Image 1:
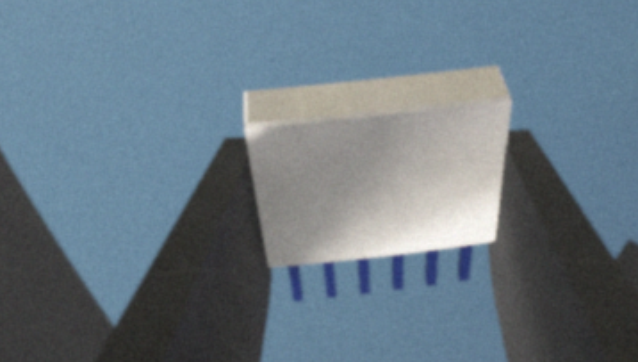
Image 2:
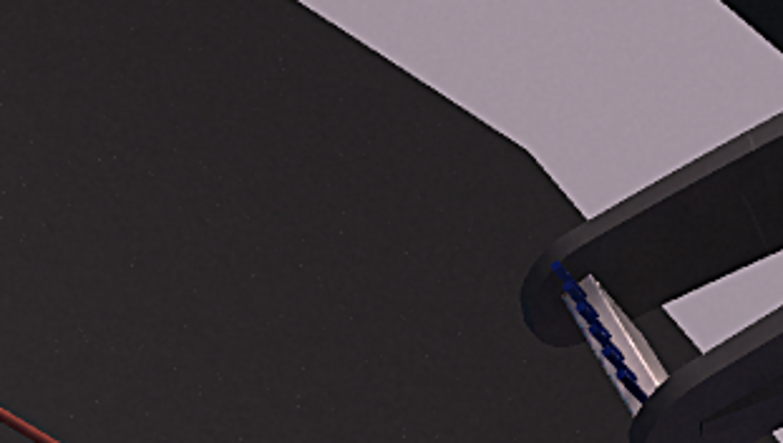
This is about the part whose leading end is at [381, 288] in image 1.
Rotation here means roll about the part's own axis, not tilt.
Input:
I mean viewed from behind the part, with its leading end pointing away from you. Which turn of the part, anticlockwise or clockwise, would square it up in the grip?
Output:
clockwise
